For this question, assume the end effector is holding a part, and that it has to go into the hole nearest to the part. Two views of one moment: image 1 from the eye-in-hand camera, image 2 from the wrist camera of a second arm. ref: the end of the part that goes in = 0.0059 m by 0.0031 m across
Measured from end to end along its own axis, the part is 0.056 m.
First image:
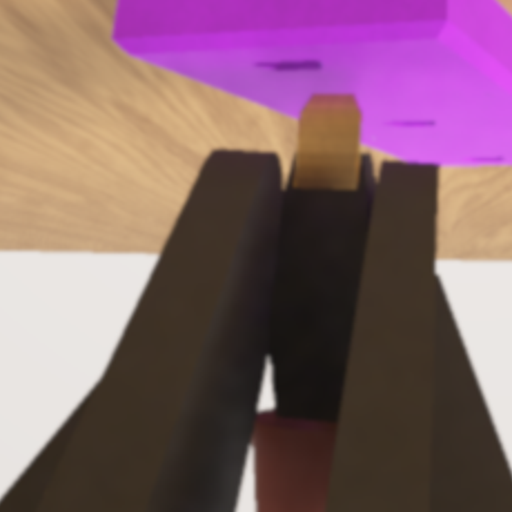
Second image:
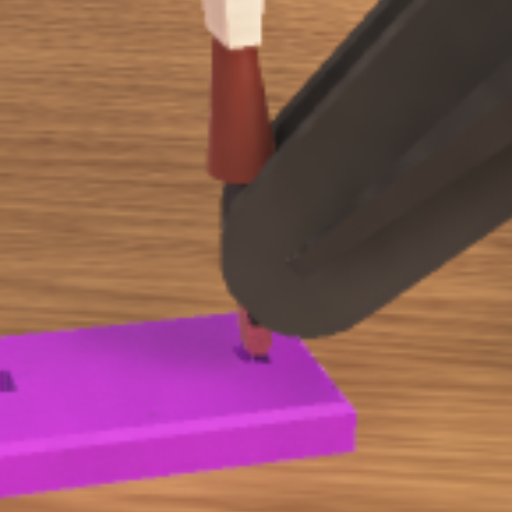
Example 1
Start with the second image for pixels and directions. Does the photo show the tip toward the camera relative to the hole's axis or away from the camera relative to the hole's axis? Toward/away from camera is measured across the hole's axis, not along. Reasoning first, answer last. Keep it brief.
The second image: tip at x=255, y=350, hole at x=250, y=352
The first image: tip at x=337, y=94, hole at x=292, y=66
Let g be the gap along the axis, d the offset away from the second image's camera, and s the offset to the right in the second image
s ≈ 0.6 mm
In the second image it looks 0.4 mm out along the axis: 0.89 g + 0.45 d = 0.4
In the first image it looks 4.2 mm across the axis (right is positive): -0.99 d - 0.11 s = 4.2
Solving: g = 2.6 mm, d = -4.3 mm
Answer: Toward
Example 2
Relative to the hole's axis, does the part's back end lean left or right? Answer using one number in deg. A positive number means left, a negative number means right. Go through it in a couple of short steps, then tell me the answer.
Tip at x=255, y=350
30 mm back along its center line: x=240, y=133
If it were straight, that would be at x=265, y=134
The difference has a component of 25.1 px left
At about 8.07 px/mm, that's 25.1 / 8.07 = 3.1 mm
Its back end leans asin(3.1 / 30) = 6° that way, so its tip points right
Answer: 6
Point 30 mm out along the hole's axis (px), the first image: x=260, y=452
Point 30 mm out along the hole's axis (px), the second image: x=260, y=140
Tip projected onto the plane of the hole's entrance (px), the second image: x=254, y=367
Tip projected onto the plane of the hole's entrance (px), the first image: x=338, y=66
